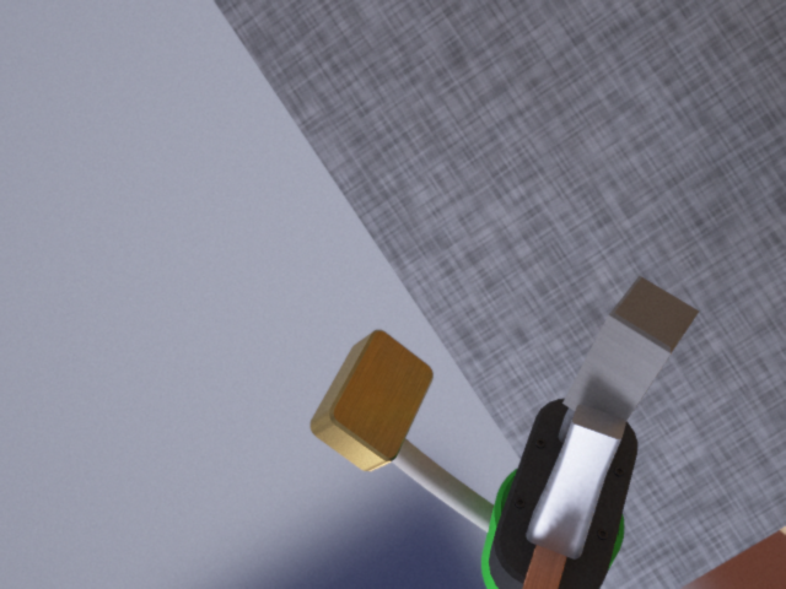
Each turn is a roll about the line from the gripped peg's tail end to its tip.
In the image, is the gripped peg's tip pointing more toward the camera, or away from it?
toward
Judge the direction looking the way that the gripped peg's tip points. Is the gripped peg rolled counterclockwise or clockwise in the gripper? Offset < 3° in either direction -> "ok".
counterclockwise
